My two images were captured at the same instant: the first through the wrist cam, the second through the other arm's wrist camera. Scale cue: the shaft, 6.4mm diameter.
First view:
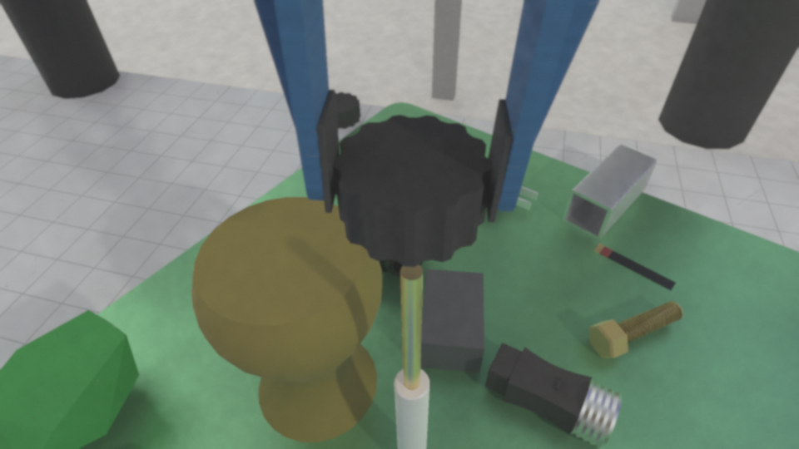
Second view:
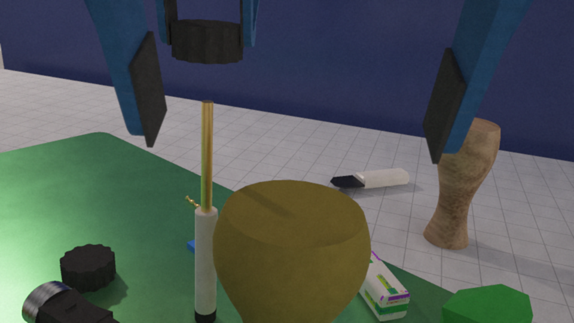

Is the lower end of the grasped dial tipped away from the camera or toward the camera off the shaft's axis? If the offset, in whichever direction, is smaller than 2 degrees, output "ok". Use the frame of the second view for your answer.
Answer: ok
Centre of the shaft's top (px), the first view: [411, 271]
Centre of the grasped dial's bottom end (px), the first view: [412, 211]
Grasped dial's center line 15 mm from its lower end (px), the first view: [412, 164]
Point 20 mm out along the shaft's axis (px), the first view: [411, 221]
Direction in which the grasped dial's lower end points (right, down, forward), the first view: [0.01, 0.71, 0.71]
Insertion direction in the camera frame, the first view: [0.01, 0.71, 0.71]
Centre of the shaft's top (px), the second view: [207, 101]
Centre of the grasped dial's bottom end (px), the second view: [207, 57]
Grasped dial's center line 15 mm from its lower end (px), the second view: [207, 27]
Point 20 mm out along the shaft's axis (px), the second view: [207, 64]
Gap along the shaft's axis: 23 mm
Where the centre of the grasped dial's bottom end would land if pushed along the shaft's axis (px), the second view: [207, 101]
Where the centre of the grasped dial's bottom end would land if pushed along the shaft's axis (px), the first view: [412, 271]
